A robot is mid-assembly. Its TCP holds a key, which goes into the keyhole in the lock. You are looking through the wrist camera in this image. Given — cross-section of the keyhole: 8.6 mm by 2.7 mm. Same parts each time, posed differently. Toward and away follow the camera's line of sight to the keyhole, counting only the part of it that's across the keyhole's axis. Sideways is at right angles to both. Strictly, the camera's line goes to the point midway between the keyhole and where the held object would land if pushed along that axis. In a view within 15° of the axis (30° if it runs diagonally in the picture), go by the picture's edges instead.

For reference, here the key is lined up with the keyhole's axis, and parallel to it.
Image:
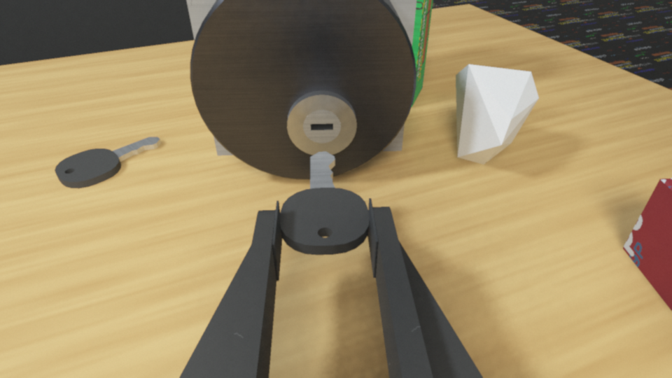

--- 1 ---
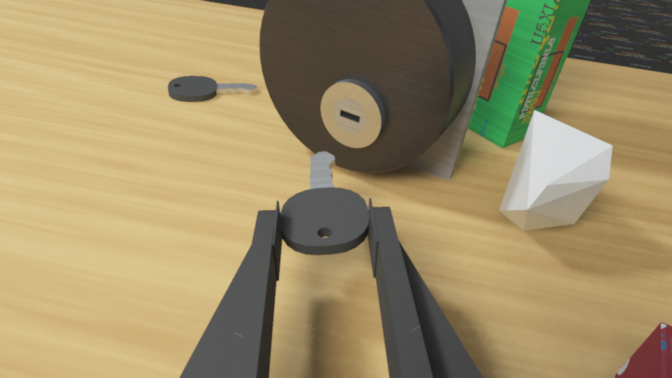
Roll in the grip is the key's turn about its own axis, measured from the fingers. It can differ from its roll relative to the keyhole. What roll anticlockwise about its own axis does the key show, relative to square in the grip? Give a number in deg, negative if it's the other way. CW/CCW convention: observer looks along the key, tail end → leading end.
2
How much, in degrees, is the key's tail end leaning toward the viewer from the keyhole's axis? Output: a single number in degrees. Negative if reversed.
23
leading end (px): [322, 154]
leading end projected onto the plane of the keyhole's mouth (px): [356, 128]
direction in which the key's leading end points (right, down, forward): [-0.04, -0.61, 0.79]
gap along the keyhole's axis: 23.8 mm

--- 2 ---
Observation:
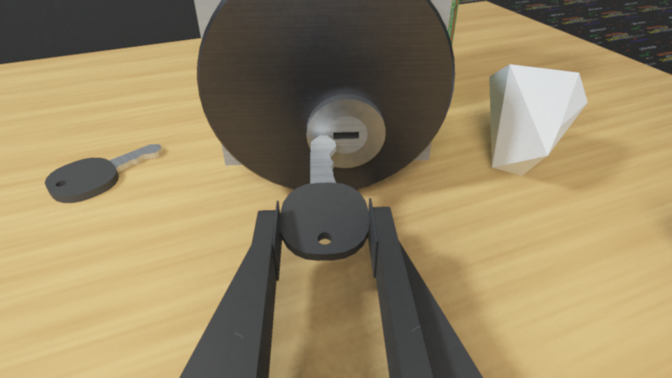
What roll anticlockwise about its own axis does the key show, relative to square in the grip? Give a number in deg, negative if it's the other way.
0
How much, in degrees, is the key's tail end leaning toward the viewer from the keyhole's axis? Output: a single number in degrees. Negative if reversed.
-12
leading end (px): [323, 138]
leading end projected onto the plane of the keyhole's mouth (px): [323, 137]
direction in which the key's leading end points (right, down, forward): [-0.03, -0.76, 0.64]
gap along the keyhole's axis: 0.4 mm

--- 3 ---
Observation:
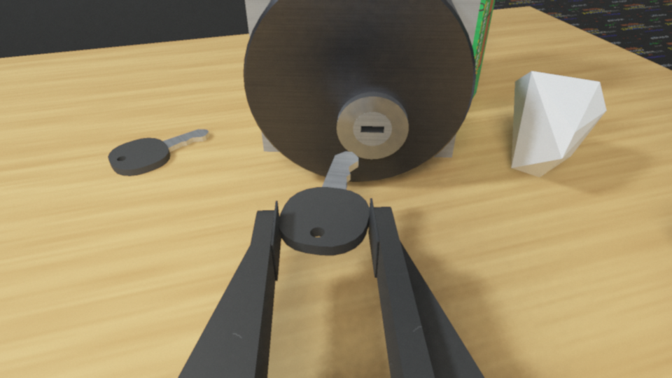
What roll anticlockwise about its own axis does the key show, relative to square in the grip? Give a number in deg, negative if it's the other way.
2
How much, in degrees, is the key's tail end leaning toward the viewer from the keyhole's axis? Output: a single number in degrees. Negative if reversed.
-1
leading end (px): [349, 154]
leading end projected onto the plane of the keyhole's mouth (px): [351, 131]
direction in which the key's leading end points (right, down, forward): [0.23, -0.60, 0.76]
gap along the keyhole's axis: 16.1 mm

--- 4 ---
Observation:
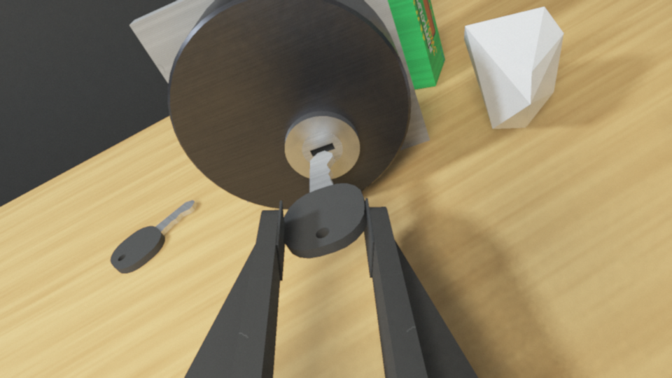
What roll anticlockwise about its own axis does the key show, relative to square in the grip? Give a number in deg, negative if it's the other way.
21
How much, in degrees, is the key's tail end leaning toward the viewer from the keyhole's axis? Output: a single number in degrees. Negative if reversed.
0
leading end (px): [322, 154]
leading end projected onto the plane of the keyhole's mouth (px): [322, 149]
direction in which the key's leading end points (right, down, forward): [-0.04, -0.60, 0.80]
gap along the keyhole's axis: 3.3 mm

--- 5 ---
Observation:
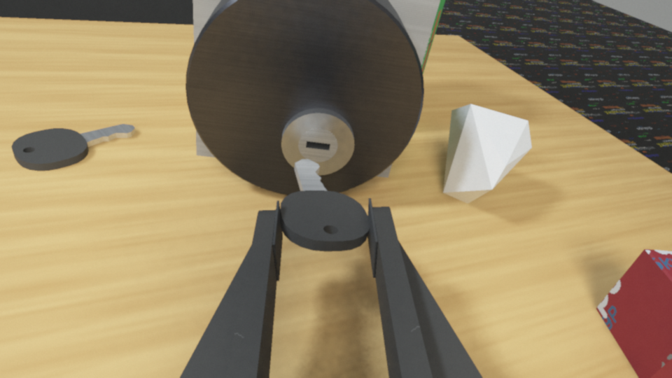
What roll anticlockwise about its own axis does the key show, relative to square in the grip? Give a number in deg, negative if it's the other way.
-10
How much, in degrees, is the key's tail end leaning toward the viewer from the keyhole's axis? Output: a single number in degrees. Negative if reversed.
5
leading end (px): [305, 162]
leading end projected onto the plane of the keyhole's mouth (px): [305, 148]
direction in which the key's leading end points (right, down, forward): [-0.22, -0.53, 0.82]
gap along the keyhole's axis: 9.2 mm

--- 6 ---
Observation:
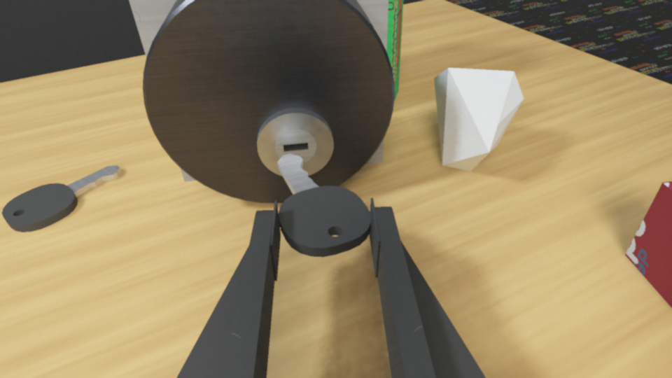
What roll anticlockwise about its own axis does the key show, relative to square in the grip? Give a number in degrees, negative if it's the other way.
0
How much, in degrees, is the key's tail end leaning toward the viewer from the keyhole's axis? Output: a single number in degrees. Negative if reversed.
-1
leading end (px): [286, 157]
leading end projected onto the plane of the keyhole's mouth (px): [286, 150]
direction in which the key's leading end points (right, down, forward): [-0.40, -0.57, 0.72]
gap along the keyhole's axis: 4.6 mm

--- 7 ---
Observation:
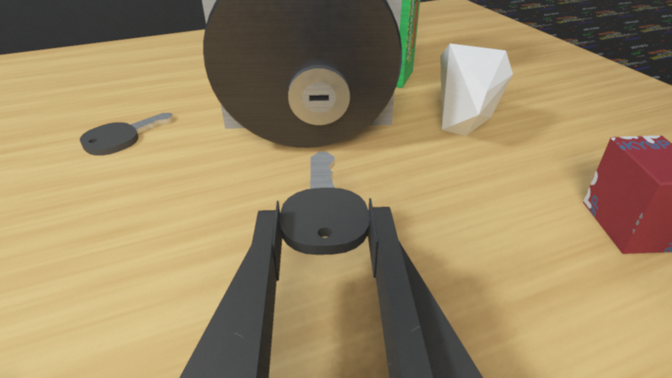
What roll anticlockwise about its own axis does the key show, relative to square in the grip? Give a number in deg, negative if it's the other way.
0
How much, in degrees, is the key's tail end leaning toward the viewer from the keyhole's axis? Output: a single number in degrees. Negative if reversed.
0
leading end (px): [322, 154]
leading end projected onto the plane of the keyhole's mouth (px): [321, 95]
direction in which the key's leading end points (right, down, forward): [-0.04, -0.61, 0.79]
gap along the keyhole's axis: 46.5 mm
